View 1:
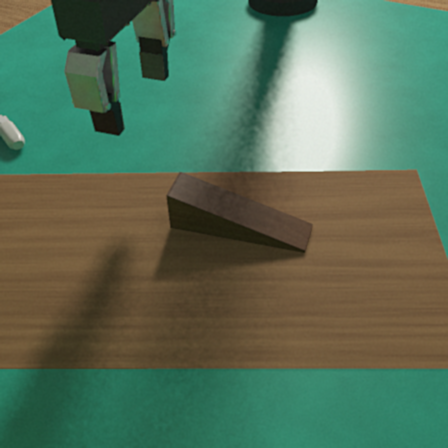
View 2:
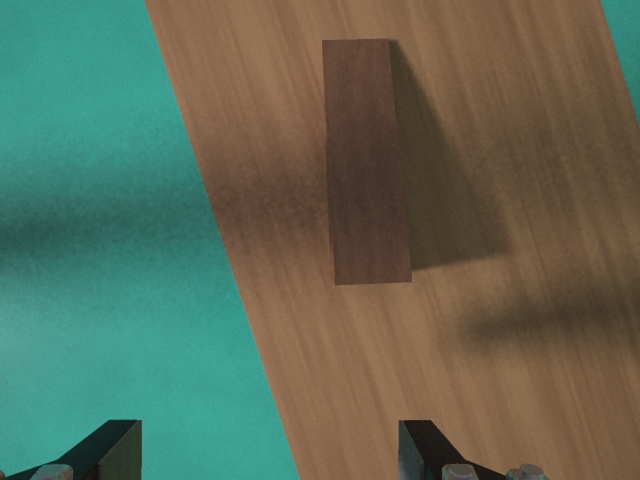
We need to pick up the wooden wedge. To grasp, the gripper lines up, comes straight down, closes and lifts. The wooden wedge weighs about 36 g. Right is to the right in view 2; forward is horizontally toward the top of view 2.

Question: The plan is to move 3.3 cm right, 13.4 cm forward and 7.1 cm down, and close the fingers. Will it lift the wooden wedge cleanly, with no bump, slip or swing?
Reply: Yes.
